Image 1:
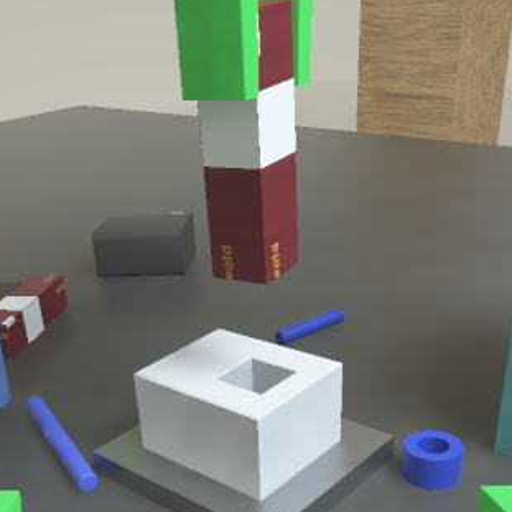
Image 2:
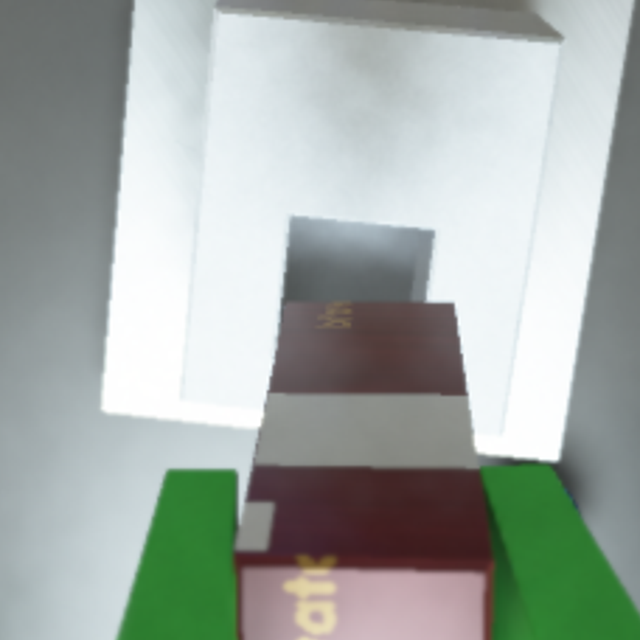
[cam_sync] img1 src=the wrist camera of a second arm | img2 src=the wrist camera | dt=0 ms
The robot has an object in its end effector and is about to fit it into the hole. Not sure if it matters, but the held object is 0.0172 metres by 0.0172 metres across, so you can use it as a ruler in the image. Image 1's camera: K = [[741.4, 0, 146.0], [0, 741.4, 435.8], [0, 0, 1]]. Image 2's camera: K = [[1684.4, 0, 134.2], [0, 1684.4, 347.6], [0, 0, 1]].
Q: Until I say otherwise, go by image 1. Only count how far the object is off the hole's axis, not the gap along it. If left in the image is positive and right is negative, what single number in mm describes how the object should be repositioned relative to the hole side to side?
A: +1 mm
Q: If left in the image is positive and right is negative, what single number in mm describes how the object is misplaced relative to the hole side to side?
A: -1 mm
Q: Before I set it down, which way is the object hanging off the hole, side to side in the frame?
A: Right
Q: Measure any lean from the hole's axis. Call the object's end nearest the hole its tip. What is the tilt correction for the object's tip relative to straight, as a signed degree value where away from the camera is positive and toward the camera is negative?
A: -2°
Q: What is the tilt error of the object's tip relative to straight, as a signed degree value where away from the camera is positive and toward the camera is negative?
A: +2°
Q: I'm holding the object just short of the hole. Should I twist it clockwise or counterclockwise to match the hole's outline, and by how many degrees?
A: Clockwise, 7 degrees.
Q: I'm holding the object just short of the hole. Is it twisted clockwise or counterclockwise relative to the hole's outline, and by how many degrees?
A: Counterclockwise, 7 degrees.
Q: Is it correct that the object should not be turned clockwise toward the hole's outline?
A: No
